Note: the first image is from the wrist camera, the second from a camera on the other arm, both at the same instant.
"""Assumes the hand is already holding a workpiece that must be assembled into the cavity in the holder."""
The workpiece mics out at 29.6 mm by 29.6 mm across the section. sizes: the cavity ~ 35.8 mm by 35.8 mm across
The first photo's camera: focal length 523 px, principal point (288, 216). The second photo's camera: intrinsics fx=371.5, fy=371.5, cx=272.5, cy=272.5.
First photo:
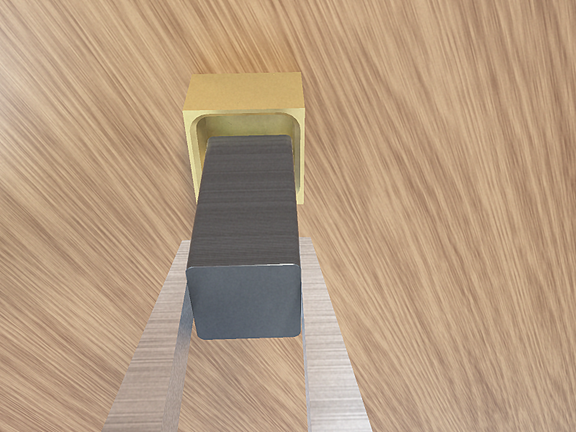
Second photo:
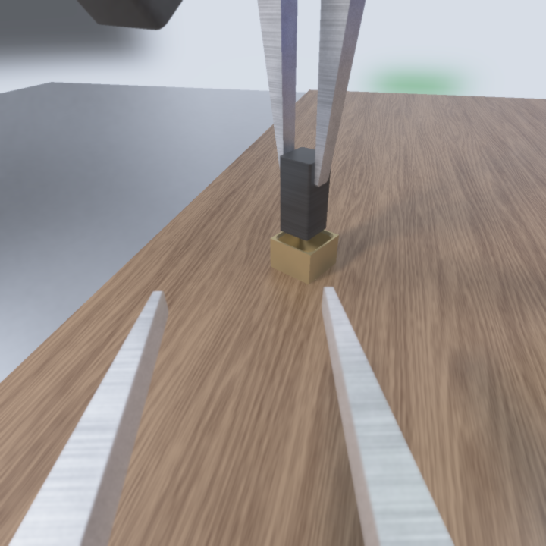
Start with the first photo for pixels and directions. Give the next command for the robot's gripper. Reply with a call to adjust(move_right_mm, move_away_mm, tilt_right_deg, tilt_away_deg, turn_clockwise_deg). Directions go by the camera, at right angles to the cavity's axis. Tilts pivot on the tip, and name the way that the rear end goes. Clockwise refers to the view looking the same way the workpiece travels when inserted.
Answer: adjust(-1.8, 0.4, 0, 0, 0)
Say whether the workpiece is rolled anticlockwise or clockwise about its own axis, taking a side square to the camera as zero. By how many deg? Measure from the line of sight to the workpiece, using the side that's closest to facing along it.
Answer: anticlockwise, 5 degrees
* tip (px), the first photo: (251, 170)
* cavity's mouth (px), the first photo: (247, 160)
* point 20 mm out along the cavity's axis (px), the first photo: (245, 192)
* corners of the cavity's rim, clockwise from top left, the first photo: (193, 119), (294, 117), (294, 197), (204, 199)
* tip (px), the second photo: (303, 229)
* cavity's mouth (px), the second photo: (304, 236)
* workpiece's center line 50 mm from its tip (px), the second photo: (305, 172)
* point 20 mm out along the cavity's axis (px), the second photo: (305, 215)
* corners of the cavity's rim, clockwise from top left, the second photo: (275, 238), (300, 222), (333, 235), (309, 252)
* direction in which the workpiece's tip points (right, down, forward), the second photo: [0.01, 0.81, 0.58]
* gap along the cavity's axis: 6.9 mm
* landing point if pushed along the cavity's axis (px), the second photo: (302, 236)
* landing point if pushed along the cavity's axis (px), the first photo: (252, 160)
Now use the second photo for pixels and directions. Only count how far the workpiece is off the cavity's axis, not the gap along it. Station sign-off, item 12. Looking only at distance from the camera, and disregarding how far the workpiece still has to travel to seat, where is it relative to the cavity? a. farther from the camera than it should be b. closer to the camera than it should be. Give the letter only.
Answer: a
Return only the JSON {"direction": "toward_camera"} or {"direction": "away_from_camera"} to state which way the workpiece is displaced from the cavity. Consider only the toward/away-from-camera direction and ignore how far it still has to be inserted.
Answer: {"direction": "away_from_camera"}
